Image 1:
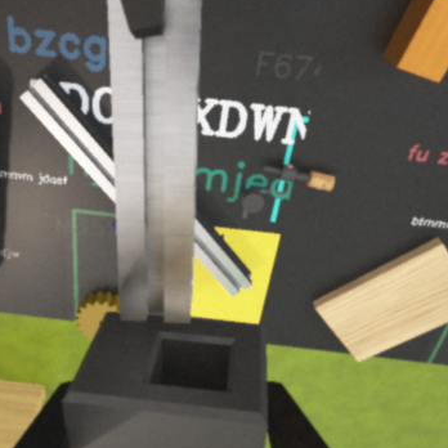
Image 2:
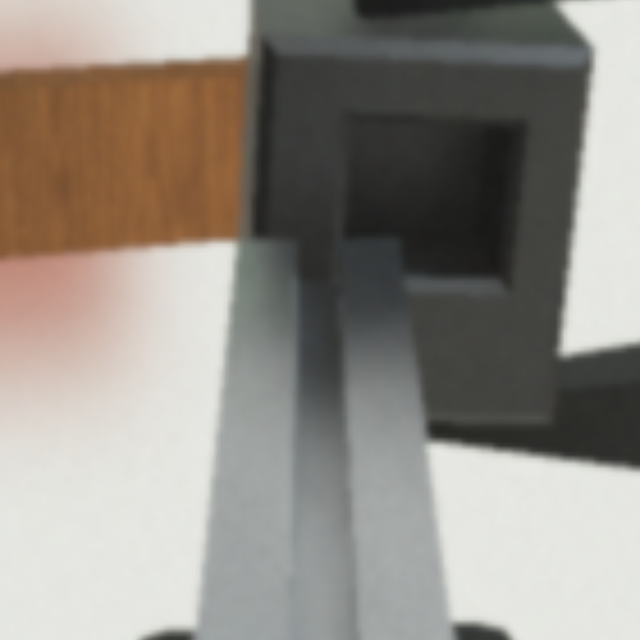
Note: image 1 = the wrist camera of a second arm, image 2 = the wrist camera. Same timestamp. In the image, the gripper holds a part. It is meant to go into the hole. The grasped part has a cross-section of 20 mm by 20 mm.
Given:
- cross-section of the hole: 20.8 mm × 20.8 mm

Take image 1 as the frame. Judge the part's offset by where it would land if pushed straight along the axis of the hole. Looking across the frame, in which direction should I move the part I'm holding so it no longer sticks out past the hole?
To the right.
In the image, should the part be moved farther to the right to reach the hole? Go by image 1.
Yes
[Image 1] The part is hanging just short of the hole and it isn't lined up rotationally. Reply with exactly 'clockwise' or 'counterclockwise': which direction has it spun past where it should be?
counterclockwise
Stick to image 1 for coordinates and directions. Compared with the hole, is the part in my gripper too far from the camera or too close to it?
It's too far from the camera.
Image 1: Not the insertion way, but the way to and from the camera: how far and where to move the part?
15.4 mm closer to the camera
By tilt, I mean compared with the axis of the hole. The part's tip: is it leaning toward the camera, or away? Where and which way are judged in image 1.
toward
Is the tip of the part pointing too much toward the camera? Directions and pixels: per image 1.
Yes
